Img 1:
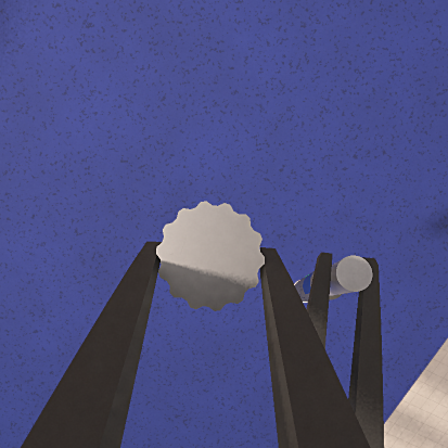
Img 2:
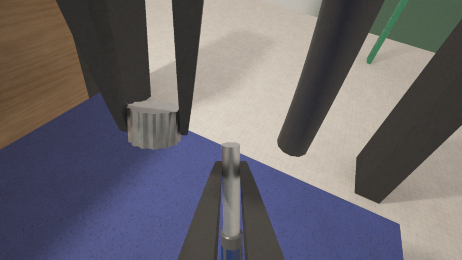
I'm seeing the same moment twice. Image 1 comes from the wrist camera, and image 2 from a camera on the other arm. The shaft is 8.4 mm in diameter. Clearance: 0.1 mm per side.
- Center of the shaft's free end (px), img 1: (354, 273)
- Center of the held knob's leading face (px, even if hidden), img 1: (210, 253)
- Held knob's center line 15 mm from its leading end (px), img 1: (210, 255)
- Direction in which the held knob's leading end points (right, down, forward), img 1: [0.00, 0.13, 0.99]
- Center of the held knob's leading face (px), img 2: (155, 139)
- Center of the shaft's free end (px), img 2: (230, 144)
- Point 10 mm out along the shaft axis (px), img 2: (230, 123)
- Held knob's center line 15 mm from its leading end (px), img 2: (155, 107)
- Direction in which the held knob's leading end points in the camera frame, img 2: [-0.09, 0.94, 0.33]
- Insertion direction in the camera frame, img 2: [0.01, 0.98, 0.22]
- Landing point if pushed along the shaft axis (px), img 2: (155, 145)
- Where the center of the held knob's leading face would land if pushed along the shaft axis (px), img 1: (211, 254)
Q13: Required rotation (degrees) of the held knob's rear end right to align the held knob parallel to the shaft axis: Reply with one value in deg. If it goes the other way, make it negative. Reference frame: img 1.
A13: -5
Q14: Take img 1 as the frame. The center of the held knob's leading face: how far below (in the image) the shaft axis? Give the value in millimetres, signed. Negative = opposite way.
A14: -4.6
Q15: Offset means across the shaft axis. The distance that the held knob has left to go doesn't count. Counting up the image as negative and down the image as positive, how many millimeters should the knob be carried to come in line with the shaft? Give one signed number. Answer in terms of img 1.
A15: +4.6 mm
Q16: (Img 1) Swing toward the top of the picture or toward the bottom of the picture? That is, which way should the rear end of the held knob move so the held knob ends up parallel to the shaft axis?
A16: Up
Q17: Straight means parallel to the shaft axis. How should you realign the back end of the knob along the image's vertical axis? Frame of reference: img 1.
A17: Tilt it up
